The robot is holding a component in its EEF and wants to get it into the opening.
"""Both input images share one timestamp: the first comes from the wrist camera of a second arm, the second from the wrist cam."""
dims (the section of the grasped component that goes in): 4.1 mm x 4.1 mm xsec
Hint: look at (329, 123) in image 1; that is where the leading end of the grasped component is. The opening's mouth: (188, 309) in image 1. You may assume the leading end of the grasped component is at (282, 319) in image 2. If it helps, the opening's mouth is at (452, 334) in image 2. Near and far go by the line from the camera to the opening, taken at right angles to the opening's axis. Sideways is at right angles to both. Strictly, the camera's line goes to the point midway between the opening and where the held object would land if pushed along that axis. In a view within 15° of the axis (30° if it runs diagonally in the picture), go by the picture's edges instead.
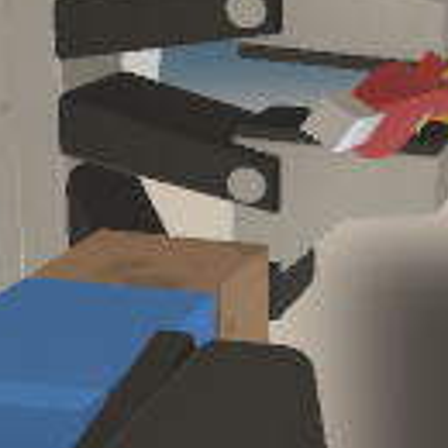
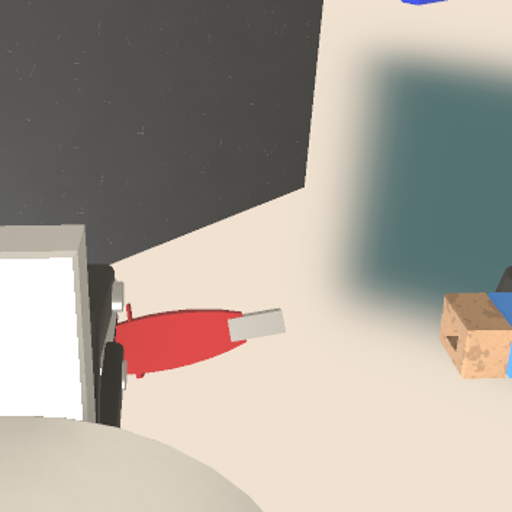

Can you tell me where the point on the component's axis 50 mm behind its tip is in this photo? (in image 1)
(435, 99)
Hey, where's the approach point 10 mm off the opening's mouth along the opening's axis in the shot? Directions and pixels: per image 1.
(243, 261)
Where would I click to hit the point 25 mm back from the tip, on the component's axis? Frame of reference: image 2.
(158, 341)
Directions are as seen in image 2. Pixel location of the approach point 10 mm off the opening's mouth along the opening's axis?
(403, 335)
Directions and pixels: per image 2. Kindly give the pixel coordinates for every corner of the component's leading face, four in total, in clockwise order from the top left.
(279, 307), (281, 310), (286, 332), (284, 329)
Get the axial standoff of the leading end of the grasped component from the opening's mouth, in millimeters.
34.9 mm
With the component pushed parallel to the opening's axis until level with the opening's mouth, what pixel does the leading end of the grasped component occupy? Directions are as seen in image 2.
(458, 316)
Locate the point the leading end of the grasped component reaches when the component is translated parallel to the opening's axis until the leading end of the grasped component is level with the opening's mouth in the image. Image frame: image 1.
(170, 239)
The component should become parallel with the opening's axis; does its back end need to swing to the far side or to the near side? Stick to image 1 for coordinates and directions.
near side
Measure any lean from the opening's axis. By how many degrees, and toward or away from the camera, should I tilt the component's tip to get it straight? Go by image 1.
7 degrees, away from the camera.
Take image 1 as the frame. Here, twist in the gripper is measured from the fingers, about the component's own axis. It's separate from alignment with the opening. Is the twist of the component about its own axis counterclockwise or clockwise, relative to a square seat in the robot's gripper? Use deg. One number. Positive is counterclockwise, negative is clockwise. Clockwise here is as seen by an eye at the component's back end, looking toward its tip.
31
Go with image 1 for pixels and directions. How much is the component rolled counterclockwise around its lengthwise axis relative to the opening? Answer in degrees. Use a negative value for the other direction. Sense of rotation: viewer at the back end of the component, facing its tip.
31
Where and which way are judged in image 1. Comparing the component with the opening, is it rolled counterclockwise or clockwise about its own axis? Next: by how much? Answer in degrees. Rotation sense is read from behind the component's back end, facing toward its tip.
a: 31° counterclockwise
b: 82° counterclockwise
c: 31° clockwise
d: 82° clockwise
a
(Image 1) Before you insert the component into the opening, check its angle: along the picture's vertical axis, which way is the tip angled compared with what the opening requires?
Up
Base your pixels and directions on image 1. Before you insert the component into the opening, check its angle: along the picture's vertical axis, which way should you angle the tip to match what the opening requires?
Down
